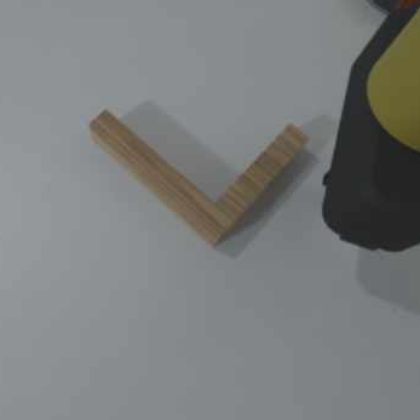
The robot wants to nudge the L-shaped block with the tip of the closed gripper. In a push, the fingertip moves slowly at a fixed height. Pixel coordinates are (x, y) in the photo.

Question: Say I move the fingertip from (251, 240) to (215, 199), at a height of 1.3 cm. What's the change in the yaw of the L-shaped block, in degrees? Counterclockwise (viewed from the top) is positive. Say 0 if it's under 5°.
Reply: 0
